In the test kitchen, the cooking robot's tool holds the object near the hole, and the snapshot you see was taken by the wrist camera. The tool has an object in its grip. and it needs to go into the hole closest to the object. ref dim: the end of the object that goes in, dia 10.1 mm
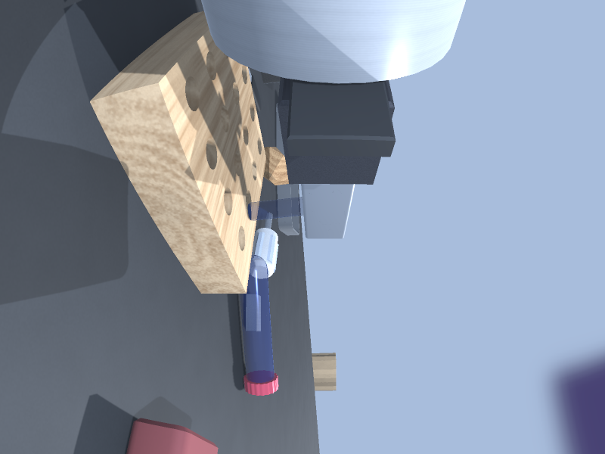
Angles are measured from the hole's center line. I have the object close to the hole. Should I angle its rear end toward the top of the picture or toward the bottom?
Bottom
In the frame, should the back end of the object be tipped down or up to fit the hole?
down
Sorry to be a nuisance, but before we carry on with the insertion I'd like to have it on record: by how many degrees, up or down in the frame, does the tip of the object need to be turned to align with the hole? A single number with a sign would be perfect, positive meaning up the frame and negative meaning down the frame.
+3°
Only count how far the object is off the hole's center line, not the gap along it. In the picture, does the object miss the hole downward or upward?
It misses downward in the picture.
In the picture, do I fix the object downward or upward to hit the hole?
Fix it upward in the picture.
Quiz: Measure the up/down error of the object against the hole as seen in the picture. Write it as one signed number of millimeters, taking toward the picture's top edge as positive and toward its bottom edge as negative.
-6 mm
